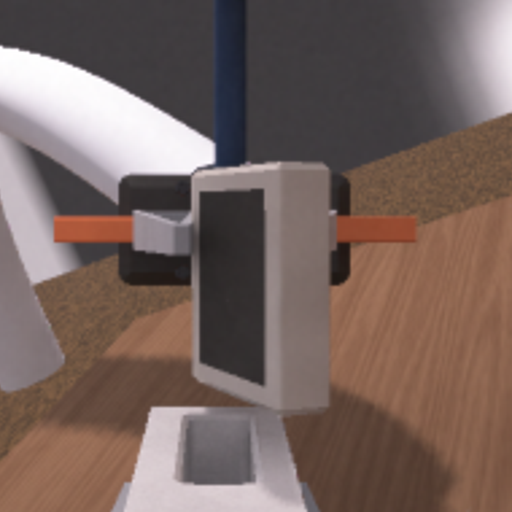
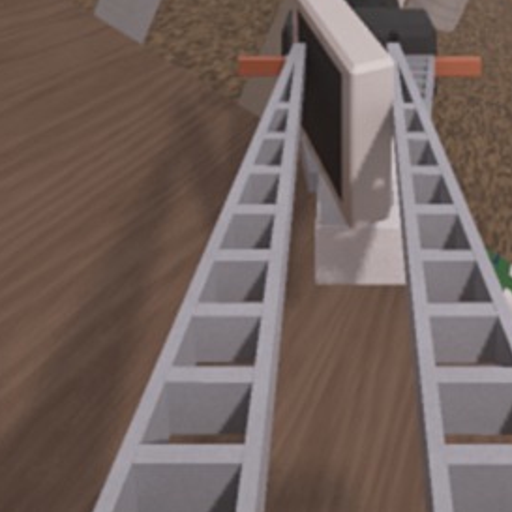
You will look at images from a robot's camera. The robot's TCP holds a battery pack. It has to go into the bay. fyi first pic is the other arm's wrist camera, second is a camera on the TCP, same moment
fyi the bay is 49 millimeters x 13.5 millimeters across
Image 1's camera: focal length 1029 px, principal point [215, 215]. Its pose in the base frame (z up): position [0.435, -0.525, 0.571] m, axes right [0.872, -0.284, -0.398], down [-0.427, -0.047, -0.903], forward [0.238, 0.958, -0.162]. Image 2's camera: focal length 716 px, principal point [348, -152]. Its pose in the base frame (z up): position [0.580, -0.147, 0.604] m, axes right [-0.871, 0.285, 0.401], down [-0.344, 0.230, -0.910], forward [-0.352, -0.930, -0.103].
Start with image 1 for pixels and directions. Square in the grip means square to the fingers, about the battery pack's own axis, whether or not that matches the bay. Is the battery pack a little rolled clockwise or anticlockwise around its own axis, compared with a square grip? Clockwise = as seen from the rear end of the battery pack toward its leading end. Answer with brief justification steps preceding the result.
Across its leading end, its midline runs from [235, 397] to [274, 394]
Square in the fingers, that would run from [234, 395] to [276, 395]
So it's rolled about 22° anticlockwise
So: anticlockwise
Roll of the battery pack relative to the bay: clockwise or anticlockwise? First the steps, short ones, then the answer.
Across its leading end, its midline runs from [235, 397] to [274, 394]
Matched to the bay, that would run from [234, 395] to [276, 395]
So it's rolled about 22° anticlockwise
So: anticlockwise
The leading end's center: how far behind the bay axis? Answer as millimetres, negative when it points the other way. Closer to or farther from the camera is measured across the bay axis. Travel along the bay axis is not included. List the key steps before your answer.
Image 1: leading end at [255, 395], bay at [218, 444]
Image 2: leading end at [338, 168], bay at [364, 150]
Let g be the gap along the axis, d the offset away from image 1's camera, and s the offset to the right in image 1
s ≈ 7.6 mm
In image 1 it looks 10.1 mm out along the axis: 0.96 g + 0.26 d = 10.1
In image 2 it looks -4.8 mm out along the axis: 0.8 g - 0.6 d = -4.8
Solving: g = 6.1 mm, d = 16.2 mm
So: +16.2
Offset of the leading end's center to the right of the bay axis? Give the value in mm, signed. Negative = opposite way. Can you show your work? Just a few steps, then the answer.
Leading end at [255, 395], bay at [218, 444]
Gap along the axis ≈ 6.1 mm
Pushed straight in, it lands at [255, 423]
Its miss has a component of 37.0 px to the right
Scale that way ≈ 4.87 px/mm
Offset = 37.0 / 4.87 = 7.6 mm
So: +7.6
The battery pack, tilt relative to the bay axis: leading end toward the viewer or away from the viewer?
toward
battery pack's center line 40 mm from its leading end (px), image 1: [255, 207]
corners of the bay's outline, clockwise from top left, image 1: [187, 414], [248, 414], [257, 482], [179, 482]
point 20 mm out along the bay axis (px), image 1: [218, 343]
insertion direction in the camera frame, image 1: [0.00, 1.00, 0.05]
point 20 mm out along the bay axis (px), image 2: [365, 93]
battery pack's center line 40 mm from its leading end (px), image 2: [338, 46]
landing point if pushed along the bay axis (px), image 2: [338, 186]
